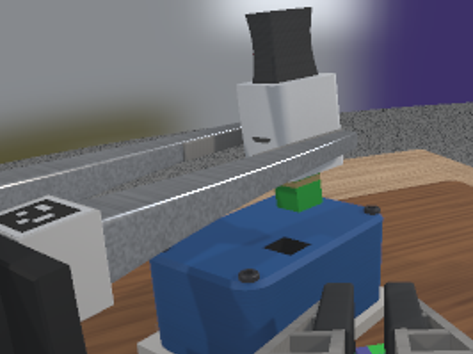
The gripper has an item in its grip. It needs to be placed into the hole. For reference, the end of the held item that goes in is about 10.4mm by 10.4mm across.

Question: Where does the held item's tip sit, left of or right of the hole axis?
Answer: right

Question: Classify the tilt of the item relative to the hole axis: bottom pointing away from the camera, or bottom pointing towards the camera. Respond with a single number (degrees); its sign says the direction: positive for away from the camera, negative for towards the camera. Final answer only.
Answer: -1

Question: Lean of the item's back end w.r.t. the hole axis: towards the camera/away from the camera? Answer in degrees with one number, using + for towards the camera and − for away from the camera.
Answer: -1

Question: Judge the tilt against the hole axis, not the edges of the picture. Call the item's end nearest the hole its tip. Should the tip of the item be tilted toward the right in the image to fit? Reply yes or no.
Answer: no

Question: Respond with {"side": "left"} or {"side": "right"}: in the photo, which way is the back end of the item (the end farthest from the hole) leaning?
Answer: {"side": "left"}

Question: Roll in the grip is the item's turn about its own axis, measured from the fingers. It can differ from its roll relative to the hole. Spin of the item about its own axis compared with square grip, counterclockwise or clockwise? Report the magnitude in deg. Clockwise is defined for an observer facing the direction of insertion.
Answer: clockwise, 10°

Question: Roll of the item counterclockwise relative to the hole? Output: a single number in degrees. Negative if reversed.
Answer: -10

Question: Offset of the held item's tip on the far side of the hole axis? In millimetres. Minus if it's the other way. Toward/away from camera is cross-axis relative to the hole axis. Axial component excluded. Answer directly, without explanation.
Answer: +4

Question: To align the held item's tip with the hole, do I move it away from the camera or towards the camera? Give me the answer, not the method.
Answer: towards
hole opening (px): [287, 245]
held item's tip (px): [299, 205]
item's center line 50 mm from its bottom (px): [282, 48]
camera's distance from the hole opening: 20.0 cm
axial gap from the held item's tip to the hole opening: 12 mm
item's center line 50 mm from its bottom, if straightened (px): [299, 47]
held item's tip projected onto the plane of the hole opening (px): [300, 240]
